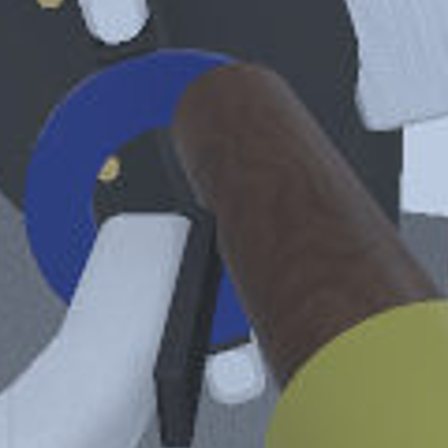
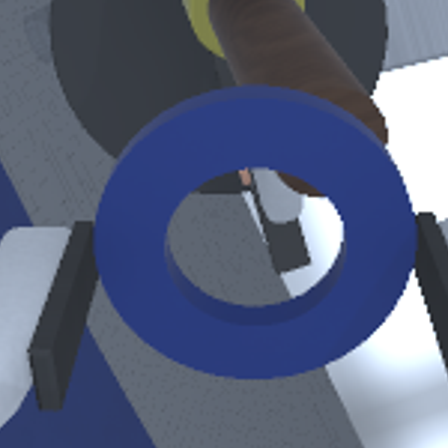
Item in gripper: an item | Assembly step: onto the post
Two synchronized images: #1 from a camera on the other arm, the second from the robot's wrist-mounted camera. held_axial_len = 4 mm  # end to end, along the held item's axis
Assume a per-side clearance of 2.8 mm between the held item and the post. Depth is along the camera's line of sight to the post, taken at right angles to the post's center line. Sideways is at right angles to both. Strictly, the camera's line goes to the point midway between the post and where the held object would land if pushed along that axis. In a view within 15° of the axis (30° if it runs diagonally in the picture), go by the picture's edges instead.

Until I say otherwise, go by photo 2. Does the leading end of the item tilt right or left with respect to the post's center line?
right
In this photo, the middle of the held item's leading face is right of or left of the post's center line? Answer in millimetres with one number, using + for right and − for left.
-11.2
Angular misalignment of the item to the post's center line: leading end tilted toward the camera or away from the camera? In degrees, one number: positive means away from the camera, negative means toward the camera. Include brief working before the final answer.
Leading end at [255, 232]
10 mm back along its center line: [256, 281]
If it were straight, that would be at [273, 286]
The difference has a component of 10.3 px toward the camera
At about 8.26 px/mm, that's 10.3 / 8.26 = 1.2 mm
Its back end leans asin(1.2 / 10) = 7° that way, so its leading end points away from the camera
So: +7
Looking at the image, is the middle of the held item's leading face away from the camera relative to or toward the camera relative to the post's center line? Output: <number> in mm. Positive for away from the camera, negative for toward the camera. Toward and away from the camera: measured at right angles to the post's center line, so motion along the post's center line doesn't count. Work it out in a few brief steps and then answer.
Photo 2: leading end at [255, 232], post at [330, 144]
Photo 1: leading end at [179, 209], post at [235, 123]
Let g be the gap along the axis, d the offset away from photo 2's camera, and s the offset to the right in photo 2
s ≈ -11.2 mm
In photo 2 it looks 4.0 mm out along the axis: 0.51 g + 0.86 d + 0.1 s = 4.0
In photo 1 it looks -9.8 mm across the axis (right is positive): -0.83 d + 0.56 s = -9.8
Solving: g = 2.9 mm, d = 4.3 mm
So: +4.3
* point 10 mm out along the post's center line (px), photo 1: [216, 89]
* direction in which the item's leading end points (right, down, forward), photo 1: [0.19, 0.20, -0.96]
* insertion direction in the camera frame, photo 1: [0.29, 0.33, -0.90]
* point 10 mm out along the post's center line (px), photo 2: [356, 189]
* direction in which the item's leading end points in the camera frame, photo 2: [0.01, -0.32, 0.95]
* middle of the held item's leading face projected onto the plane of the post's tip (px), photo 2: [250, 218]
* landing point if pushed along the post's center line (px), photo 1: [184, 222]
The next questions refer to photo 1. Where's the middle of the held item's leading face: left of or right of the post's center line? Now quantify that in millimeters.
left, 9.1 mm
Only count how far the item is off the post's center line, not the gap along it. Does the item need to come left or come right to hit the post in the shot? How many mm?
Right, 9.1 mm
